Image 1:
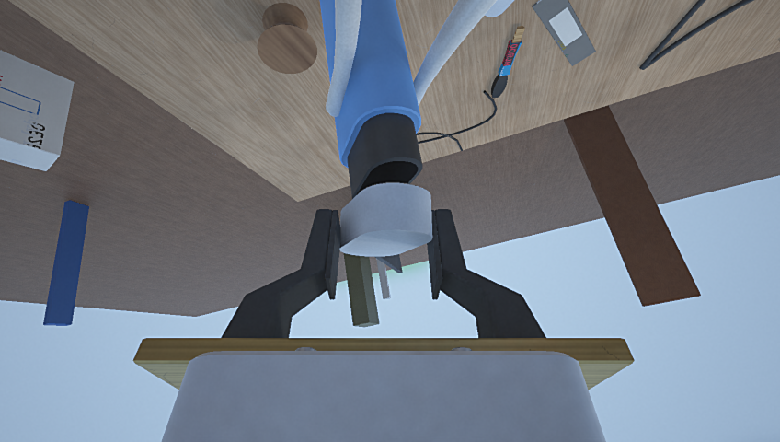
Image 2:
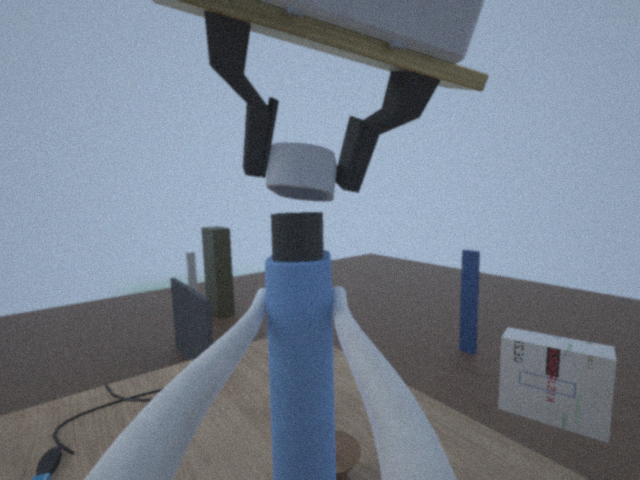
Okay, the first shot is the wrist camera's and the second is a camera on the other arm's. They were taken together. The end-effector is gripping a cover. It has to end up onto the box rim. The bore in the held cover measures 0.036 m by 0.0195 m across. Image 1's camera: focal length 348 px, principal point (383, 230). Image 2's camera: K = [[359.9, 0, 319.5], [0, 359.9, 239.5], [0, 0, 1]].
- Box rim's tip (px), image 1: (385, 184)
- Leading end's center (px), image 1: (383, 204)
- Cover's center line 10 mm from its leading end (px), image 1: (383, 232)
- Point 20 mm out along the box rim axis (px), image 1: (394, 238)
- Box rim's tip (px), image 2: (298, 213)
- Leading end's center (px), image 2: (301, 194)
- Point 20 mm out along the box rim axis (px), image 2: (296, 160)
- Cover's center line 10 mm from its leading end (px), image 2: (304, 168)
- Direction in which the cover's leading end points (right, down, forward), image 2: [-0.10, 1.00, -0.01]
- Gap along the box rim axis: 7 mm
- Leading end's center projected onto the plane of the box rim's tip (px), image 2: (302, 212)
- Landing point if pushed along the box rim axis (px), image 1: (380, 186)

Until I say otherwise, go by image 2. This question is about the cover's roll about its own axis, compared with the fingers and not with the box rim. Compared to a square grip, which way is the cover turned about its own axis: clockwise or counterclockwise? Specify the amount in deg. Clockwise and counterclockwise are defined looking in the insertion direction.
Clockwise, 25°

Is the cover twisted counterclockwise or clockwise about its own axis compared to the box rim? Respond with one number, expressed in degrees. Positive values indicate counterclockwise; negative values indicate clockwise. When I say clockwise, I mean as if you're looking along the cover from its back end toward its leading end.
-5

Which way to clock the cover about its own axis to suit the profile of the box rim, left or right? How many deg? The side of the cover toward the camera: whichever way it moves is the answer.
Right, 5°

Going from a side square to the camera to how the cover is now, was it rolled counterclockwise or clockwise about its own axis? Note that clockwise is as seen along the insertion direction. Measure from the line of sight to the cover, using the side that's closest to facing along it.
Clockwise

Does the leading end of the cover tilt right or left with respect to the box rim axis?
Left

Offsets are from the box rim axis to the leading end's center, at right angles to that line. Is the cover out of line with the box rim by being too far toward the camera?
No

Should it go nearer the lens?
Yes

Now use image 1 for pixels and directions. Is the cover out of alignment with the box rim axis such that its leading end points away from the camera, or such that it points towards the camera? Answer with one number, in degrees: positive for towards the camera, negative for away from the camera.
3

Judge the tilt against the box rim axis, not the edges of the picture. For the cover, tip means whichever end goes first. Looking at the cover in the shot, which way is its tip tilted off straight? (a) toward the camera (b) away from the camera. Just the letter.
a
